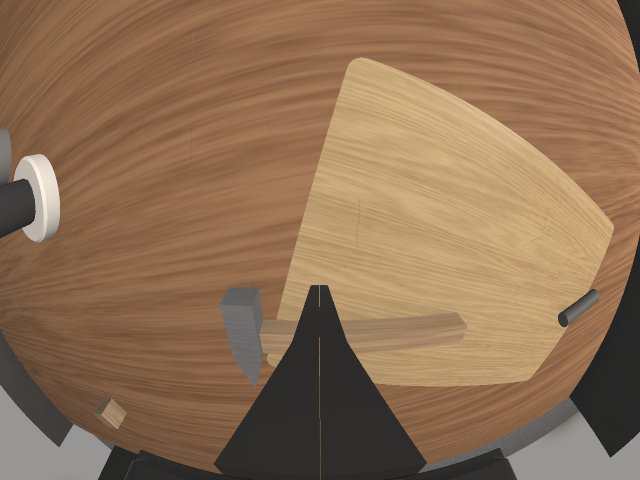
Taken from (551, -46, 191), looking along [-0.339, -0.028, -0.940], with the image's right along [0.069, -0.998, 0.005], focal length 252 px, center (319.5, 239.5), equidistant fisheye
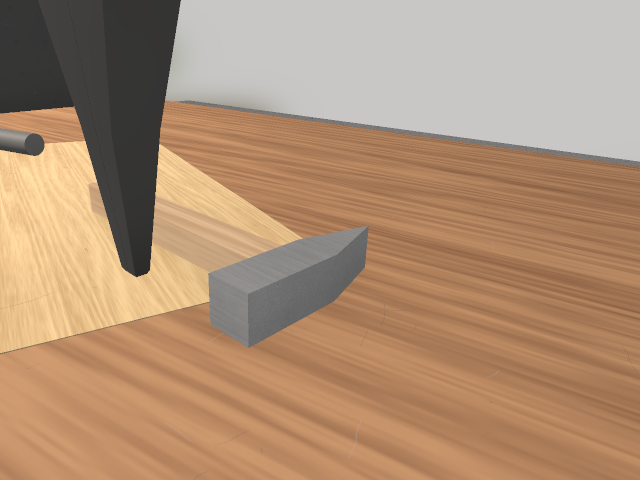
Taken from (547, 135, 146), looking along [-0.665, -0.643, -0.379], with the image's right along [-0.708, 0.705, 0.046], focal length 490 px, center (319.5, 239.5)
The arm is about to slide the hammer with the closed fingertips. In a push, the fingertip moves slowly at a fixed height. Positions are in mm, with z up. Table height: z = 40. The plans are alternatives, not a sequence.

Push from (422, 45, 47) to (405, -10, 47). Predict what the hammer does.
It slides, and turns counterclockwise by about 15° (seen from above).

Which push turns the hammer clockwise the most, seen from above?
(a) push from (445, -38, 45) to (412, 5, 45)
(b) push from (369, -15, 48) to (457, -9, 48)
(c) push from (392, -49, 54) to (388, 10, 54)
(c)

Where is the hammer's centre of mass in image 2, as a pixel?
(278, 273)

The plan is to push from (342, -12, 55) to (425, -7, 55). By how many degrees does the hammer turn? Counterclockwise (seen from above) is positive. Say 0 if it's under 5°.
-17

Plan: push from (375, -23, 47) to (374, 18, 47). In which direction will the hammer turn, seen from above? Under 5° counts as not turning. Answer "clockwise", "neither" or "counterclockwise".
clockwise

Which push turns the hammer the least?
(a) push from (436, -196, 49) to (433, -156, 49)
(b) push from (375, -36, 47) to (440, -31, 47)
(a)

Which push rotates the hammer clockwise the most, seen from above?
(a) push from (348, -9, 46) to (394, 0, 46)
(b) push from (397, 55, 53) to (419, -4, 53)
(a)

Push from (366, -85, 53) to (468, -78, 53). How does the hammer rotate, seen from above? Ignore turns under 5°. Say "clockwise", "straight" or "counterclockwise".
counterclockwise

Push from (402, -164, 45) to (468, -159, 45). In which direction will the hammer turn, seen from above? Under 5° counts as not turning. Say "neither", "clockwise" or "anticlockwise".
anticlockwise

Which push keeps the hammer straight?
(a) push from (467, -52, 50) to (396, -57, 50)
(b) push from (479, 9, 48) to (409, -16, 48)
(b)
